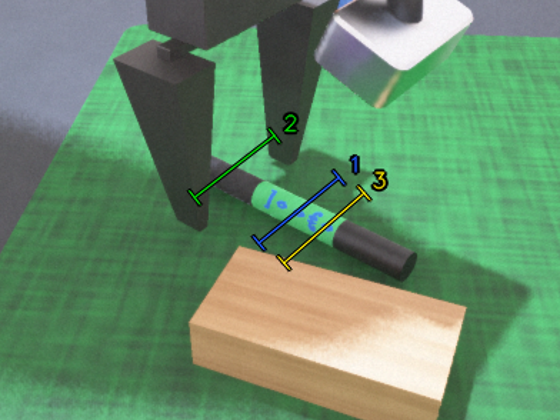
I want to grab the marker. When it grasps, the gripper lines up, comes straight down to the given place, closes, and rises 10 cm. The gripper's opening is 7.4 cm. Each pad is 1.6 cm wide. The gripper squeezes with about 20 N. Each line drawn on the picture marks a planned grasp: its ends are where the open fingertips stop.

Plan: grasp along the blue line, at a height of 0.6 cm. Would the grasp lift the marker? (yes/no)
yes
